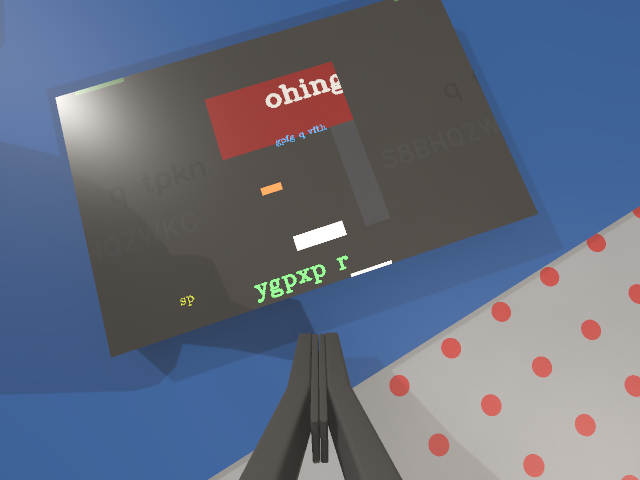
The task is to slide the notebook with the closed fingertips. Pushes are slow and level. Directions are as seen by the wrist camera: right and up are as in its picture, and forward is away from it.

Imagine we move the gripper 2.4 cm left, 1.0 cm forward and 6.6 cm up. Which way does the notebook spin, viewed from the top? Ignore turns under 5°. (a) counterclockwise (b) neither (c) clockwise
c
